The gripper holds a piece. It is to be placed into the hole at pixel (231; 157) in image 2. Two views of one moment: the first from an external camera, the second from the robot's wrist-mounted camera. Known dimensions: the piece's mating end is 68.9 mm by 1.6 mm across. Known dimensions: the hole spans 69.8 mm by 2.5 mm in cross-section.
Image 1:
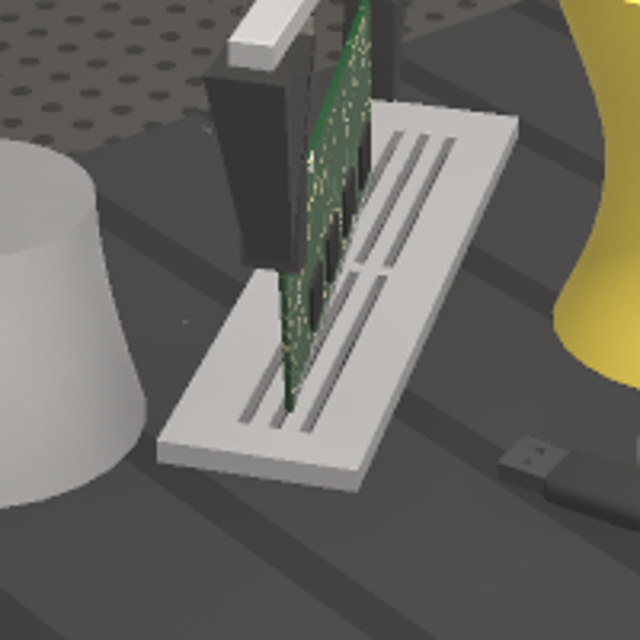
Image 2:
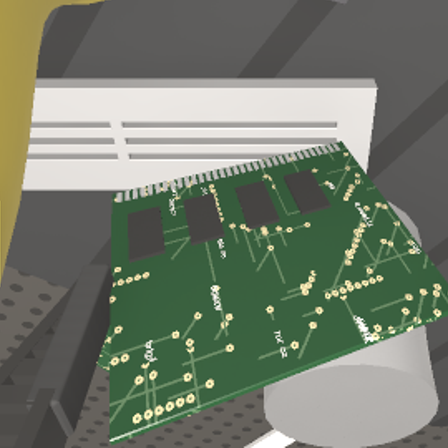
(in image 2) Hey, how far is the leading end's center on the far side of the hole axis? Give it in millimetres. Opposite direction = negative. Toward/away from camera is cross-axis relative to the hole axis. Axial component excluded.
-11

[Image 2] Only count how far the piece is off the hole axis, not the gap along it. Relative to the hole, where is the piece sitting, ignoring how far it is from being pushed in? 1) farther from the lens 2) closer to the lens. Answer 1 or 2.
2

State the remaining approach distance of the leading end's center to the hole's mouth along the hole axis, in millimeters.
16 mm

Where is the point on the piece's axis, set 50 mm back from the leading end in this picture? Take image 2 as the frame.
(294, 328)

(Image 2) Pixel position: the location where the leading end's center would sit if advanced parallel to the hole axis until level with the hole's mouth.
(240, 132)

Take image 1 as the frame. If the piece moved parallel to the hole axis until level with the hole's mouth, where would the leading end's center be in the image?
(329, 355)

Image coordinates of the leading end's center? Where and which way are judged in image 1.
(330, 293)

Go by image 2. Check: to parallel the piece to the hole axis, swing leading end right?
yes

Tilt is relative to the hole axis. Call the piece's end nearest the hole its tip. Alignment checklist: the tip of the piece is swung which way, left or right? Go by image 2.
left

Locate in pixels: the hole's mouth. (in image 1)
(286, 340)

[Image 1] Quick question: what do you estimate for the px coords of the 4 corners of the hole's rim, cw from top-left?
(320, 266), (331, 268), (249, 422), (237, 420)

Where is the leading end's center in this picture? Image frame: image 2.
(235, 167)

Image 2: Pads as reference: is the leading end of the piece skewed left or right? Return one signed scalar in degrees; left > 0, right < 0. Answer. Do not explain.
+18.9

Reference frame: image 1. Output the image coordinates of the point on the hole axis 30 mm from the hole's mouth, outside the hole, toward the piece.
(287, 224)

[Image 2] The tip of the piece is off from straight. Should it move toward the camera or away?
toward

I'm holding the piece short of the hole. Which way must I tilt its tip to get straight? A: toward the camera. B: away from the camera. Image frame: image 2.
A

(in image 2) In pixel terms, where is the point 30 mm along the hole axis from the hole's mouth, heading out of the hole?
(220, 232)

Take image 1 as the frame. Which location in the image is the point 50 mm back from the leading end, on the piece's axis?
(325, 136)

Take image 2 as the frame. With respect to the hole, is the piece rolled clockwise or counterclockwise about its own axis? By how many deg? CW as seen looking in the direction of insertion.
0.0°
